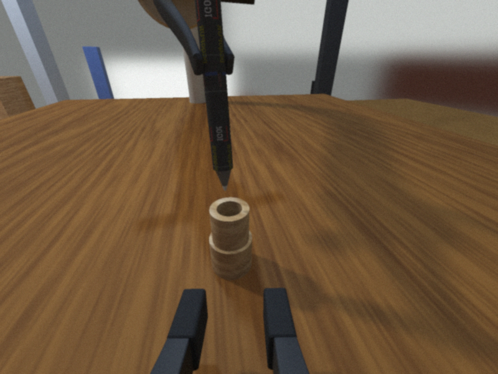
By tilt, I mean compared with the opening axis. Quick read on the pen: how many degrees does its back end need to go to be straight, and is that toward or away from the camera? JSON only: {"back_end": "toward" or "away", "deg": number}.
{"back_end": "toward", "deg": 9}

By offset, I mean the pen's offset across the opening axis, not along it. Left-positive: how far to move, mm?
-1.8 mm

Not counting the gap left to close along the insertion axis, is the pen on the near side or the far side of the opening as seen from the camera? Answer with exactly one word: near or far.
far

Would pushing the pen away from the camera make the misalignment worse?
Yes

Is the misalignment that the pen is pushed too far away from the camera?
Yes

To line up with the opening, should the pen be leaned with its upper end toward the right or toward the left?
Its upper end should be leaned toward the right.

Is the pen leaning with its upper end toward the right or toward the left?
Its upper end is leaning toward the left.

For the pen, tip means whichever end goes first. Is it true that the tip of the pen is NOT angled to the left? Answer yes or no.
yes
